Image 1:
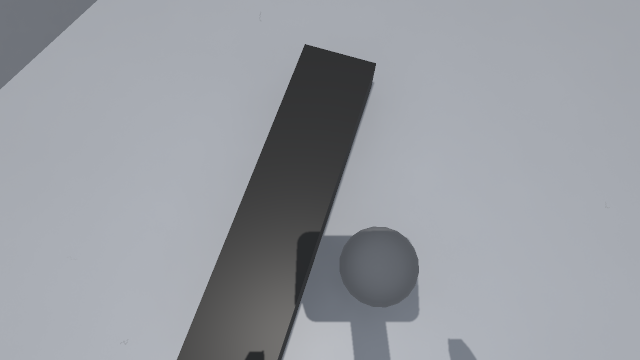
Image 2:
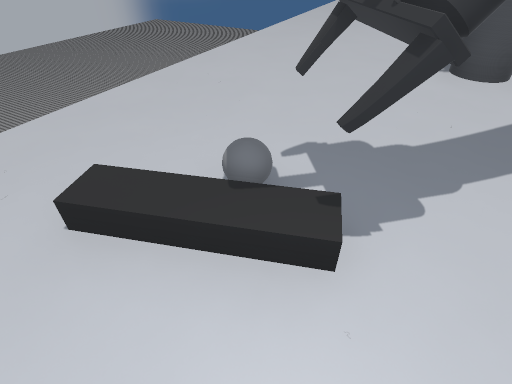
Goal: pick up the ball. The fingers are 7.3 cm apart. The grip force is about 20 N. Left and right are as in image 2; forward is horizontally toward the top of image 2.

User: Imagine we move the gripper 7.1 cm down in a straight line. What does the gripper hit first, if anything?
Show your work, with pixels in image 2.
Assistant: Path of the gripper's tip: (316, 95) to (304, 196)
Height above the table: 6.5 cm to -0.6 cm
After 4.1 cm, a finger hits the bar at (330, 199).
Answer: The bar
